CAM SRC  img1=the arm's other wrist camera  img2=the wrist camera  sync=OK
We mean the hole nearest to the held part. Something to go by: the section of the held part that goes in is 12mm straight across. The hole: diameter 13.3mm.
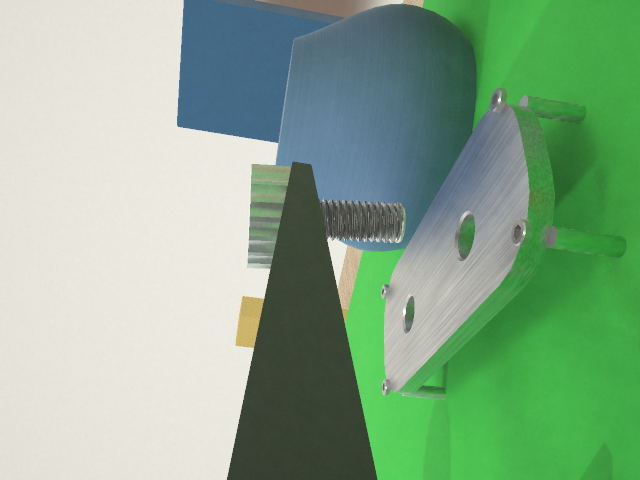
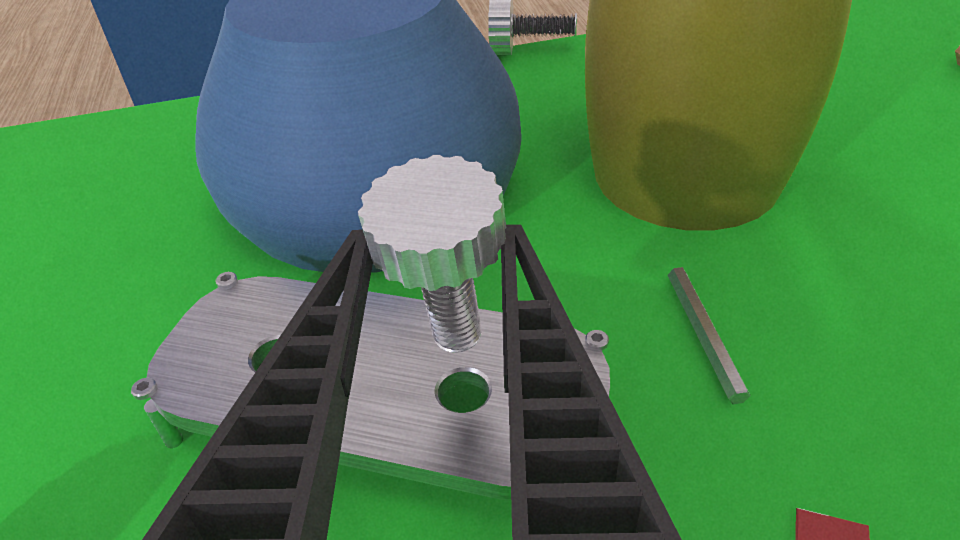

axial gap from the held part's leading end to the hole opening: 19.1 mm
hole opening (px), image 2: (463, 389)
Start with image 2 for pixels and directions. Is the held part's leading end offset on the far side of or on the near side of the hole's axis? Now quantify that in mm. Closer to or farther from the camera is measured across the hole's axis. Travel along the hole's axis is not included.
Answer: 1.6 mm to the far side
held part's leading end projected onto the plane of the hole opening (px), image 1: (463, 232)
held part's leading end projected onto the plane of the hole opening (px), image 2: (463, 384)
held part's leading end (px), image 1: (400, 223)
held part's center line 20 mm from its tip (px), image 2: (446, 278)
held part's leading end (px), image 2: (457, 334)
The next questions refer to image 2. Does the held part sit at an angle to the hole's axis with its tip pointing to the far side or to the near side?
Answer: far side
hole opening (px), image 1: (464, 235)
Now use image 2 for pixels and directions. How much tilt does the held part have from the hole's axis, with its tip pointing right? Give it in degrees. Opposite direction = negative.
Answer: 3
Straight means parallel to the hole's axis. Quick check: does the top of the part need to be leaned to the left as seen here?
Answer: No.
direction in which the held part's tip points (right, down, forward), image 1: [0.99, 0.04, 0.15]
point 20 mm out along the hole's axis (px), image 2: (457, 336)
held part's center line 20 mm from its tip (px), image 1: (331, 219)
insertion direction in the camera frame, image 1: [0.98, 0.14, 0.12]
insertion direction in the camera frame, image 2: [0.05, 0.74, 0.67]
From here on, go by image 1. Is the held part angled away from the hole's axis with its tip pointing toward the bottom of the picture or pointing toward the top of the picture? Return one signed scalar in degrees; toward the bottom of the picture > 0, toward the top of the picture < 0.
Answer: -6
